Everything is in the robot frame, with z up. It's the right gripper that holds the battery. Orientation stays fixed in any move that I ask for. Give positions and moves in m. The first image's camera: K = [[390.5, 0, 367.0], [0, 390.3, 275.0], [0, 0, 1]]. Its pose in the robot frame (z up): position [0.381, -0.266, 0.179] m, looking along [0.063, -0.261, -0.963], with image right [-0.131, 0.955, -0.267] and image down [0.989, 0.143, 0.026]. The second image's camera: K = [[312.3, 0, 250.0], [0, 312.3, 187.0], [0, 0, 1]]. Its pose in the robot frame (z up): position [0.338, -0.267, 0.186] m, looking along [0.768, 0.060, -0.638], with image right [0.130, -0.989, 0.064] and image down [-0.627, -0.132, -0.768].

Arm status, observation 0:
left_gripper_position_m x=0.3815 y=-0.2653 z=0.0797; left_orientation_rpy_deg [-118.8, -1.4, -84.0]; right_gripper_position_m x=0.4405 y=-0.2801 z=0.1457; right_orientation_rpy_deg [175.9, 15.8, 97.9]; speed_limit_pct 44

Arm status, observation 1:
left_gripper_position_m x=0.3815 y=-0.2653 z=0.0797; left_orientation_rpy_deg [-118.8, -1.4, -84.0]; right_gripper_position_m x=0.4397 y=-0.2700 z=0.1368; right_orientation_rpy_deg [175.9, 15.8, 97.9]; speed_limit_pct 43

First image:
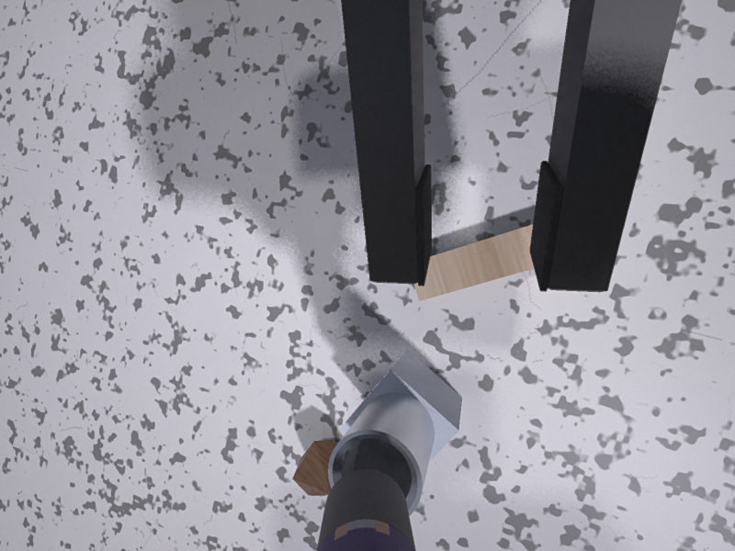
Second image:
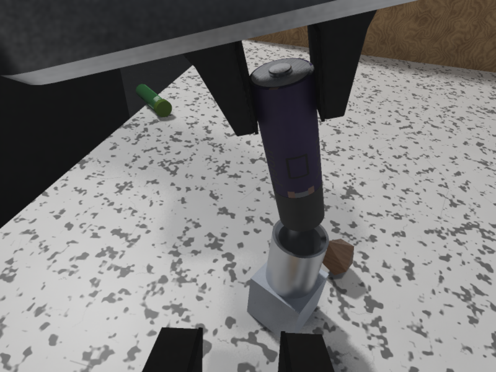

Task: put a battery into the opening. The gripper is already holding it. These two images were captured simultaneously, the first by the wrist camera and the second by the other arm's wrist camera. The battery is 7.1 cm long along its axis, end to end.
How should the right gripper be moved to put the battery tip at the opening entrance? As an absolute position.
x=0.4392 y=-0.2717 z=0.1229
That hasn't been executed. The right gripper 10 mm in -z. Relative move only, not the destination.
x=0.0000 y=0.0000 z=-0.0100
